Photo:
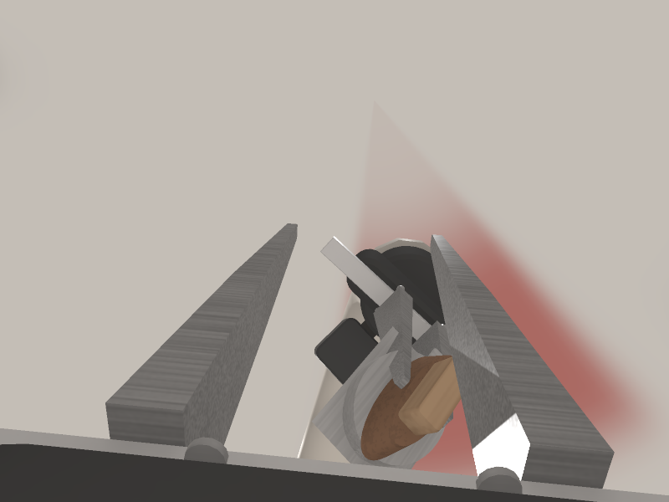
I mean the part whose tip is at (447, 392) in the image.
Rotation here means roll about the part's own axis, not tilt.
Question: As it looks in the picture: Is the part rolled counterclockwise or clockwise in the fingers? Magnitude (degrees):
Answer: 5 deg clockwise

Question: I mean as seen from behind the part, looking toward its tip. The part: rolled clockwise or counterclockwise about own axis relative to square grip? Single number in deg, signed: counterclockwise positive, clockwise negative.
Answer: 5

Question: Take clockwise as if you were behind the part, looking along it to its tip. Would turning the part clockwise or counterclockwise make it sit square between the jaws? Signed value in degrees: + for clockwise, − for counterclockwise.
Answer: 5
